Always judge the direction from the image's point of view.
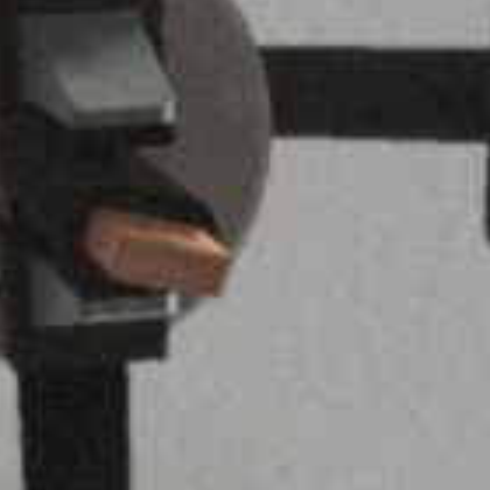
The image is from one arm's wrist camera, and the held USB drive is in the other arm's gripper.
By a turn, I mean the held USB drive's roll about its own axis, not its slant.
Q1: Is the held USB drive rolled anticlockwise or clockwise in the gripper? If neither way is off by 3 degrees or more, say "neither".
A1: clockwise
